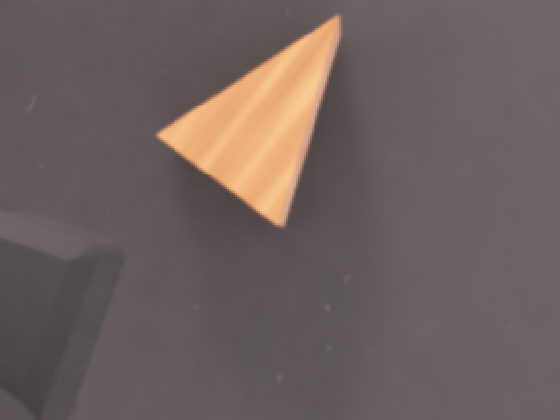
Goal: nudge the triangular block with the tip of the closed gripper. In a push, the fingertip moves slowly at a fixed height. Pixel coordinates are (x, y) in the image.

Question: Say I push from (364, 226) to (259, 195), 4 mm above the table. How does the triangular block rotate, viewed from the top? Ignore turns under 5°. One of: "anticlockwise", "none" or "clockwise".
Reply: clockwise
